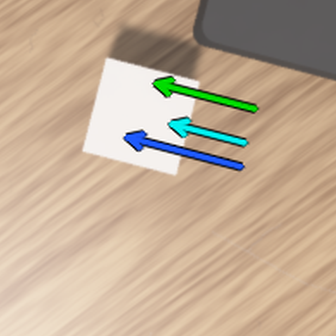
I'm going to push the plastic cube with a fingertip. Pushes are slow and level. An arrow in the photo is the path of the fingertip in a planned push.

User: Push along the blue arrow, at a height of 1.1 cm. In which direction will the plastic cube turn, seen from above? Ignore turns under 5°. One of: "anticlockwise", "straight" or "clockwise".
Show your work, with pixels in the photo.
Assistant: The push goes from (240, 166) to (128, 137).
In the photo, it goes mostly left.
The center of mass is at (138, 114).
The push's line passes below the center of mass.
Pushing left, below the center of mass, turns it clockwise.
Answer: clockwise
